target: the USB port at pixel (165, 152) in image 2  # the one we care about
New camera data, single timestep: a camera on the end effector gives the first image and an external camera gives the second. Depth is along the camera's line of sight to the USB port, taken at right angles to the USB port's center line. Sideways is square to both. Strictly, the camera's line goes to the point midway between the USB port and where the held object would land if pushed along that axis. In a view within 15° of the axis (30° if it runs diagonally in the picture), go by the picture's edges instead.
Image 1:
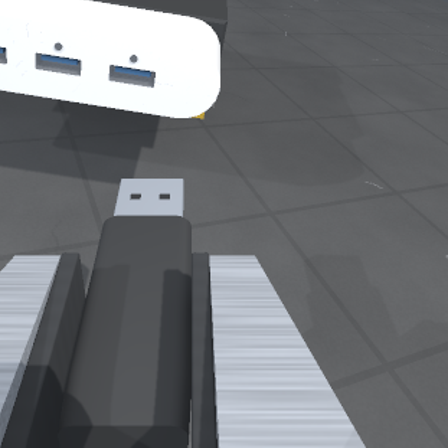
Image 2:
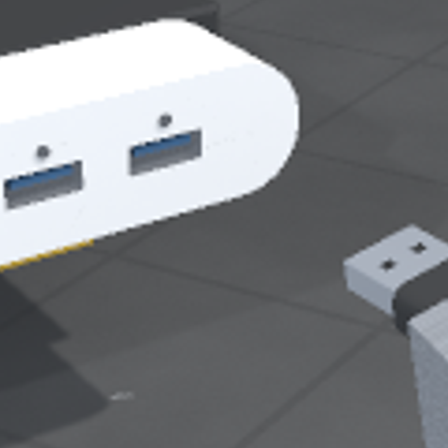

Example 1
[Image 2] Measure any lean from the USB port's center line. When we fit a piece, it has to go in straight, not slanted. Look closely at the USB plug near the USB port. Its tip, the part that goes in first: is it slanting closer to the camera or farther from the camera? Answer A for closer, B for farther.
A
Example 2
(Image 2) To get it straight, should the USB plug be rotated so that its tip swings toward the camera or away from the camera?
Away from the camera
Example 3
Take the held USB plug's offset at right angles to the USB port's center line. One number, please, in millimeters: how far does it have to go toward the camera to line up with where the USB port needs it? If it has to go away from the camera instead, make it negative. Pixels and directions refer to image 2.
+11 mm
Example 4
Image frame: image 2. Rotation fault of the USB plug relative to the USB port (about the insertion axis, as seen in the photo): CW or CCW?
CCW
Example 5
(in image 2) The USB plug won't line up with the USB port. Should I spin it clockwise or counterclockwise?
Spin it 9° clockwise.
